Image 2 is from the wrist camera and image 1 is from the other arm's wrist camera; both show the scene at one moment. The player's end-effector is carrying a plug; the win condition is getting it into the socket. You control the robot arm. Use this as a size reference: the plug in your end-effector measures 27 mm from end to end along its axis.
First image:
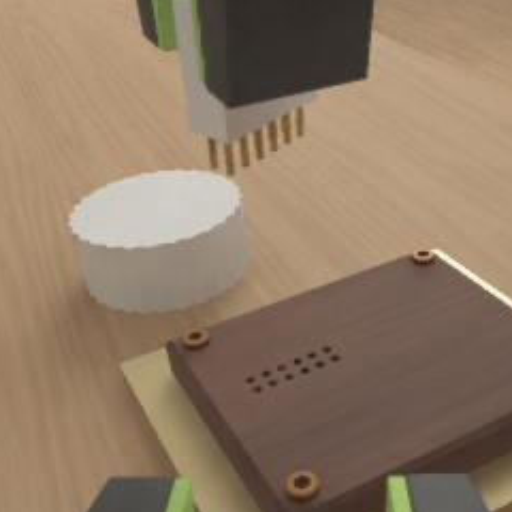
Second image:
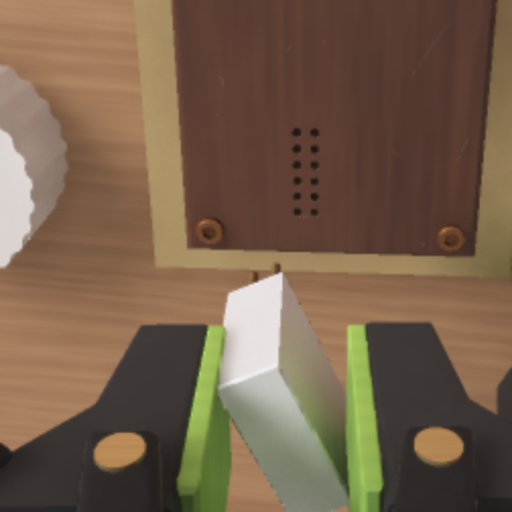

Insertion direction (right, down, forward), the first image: [0.06, 0.83, 0.55]
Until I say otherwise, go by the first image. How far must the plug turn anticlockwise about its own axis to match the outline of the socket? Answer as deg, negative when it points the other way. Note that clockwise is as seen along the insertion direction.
-24
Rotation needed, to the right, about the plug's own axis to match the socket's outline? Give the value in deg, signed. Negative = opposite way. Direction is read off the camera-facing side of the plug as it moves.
-24
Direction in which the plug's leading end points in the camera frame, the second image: [-0.04, -0.35, 0.94]
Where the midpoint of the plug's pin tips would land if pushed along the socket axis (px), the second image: x=312, y=181
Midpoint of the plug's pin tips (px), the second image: x=290, y=319
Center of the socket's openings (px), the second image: x=306, y=173
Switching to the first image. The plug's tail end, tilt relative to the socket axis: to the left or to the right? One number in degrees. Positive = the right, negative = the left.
3
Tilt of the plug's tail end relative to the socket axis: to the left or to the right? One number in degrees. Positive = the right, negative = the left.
3
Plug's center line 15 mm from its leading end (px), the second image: x=288, y=384
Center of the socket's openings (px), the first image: x=292, y=368
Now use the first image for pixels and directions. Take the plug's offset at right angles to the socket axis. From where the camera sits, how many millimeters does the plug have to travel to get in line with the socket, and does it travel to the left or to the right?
1.1 mm, to the right
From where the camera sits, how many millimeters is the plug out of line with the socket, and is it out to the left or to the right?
1.1 mm, to the left
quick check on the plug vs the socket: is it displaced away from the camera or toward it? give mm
toward the camera, 1.8 mm
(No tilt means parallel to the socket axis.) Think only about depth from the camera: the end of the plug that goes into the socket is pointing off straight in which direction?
Away from the camera
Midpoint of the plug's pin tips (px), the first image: x=259, y=151
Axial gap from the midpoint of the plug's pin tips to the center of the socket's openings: 47.7 mm
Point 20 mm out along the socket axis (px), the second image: x=297, y=220
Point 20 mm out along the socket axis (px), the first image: x=282, y=285
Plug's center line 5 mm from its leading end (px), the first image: x=257, y=122
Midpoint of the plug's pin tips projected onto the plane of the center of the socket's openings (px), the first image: x=288, y=375
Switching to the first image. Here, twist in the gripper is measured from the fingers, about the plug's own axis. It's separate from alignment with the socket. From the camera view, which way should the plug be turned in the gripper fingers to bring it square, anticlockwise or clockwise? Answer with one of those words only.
clockwise
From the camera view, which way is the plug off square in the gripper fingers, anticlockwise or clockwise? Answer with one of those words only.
anticlockwise
